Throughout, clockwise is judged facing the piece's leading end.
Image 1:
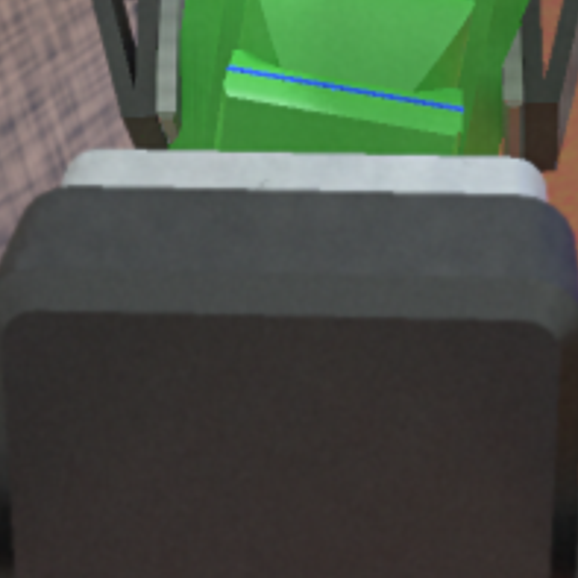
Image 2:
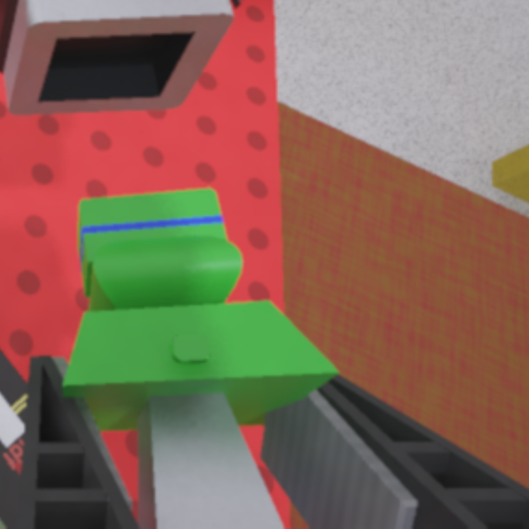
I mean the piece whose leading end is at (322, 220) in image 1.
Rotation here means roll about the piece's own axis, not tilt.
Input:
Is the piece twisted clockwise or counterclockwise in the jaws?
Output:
Clockwise
